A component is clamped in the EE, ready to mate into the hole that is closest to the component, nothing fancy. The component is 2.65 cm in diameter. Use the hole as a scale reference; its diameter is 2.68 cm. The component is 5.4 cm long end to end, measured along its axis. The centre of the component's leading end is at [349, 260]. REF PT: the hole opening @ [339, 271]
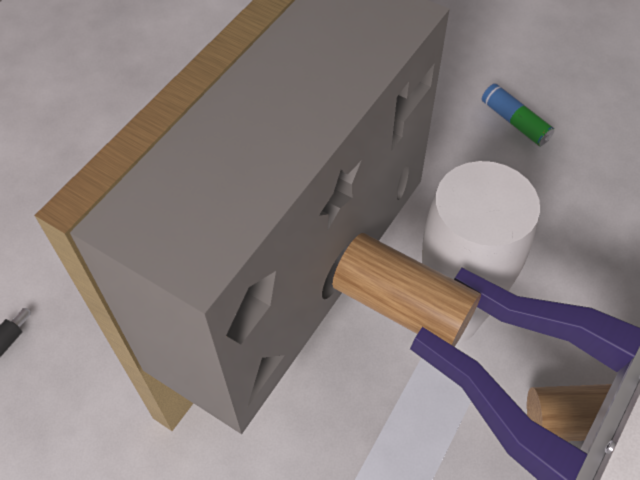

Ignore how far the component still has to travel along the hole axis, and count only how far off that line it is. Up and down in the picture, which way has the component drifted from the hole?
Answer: Up

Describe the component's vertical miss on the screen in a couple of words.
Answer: Too far up
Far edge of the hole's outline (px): [346, 274]
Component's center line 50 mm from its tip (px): [455, 317]
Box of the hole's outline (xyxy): [321, 242, 355, 299]
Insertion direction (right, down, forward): [-0.84, -0.45, 0.30]
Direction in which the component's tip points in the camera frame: [-0.84, -0.45, 0.30]
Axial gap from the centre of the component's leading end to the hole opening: 1.2 mm
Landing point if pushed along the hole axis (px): [346, 259]
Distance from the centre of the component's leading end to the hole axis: 6.3 mm
